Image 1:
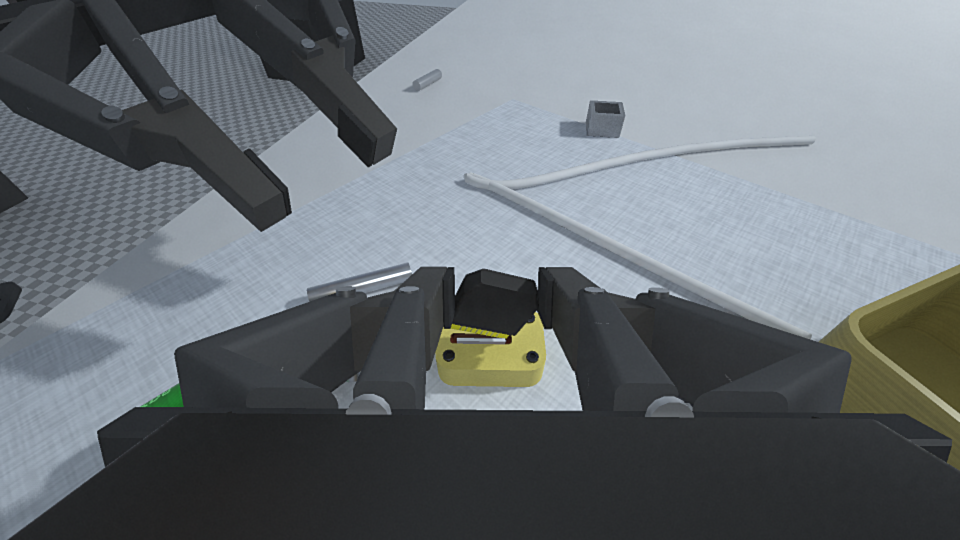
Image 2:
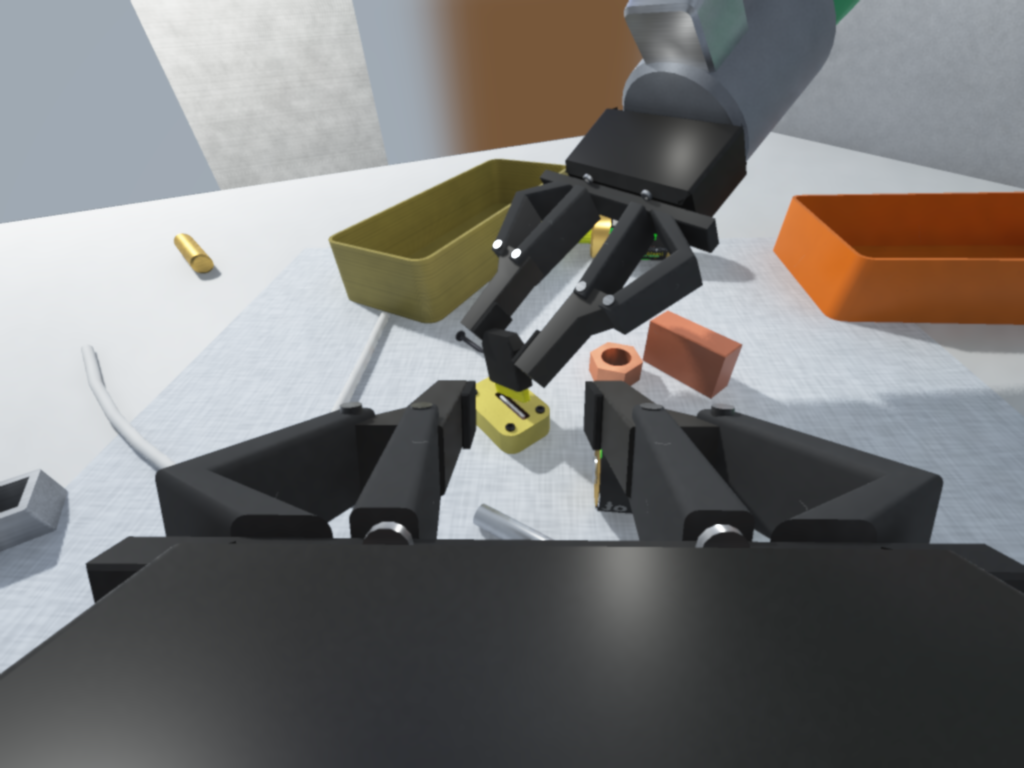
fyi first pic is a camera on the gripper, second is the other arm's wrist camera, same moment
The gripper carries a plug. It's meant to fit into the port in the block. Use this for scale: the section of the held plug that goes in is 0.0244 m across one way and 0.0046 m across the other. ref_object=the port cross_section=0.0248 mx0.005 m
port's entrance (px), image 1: (481, 338)
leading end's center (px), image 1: (477, 328)
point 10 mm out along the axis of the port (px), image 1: (480, 324)
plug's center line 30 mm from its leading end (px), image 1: (506, 286)
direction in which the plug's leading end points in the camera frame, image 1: [-0.32, 0.58, 0.75]
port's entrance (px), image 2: (511, 404)
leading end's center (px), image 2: (512, 395)
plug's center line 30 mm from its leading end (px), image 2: (501, 337)
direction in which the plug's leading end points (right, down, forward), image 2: [0.18, 0.91, 0.38]
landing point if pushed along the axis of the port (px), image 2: (513, 405)
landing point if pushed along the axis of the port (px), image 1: (477, 338)
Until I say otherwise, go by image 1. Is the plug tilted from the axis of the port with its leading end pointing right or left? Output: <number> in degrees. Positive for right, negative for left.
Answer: -19
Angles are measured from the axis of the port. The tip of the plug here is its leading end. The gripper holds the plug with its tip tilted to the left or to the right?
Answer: The tip is tilted to the left.
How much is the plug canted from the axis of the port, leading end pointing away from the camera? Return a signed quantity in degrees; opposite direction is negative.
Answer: 6
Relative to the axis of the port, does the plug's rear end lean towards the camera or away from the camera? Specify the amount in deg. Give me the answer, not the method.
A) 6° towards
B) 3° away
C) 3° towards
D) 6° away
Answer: A
